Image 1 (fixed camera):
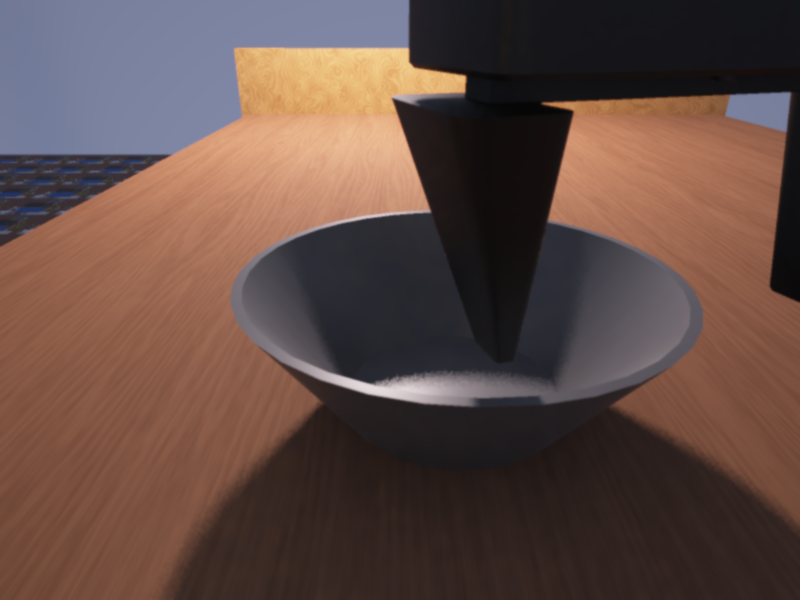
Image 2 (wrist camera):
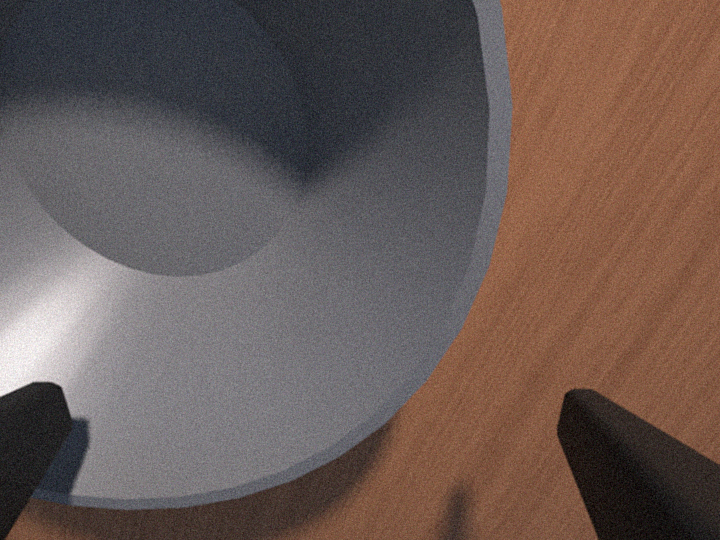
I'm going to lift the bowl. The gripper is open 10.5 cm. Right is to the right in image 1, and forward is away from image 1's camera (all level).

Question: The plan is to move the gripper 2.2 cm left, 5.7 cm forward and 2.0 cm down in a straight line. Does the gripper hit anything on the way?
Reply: No.
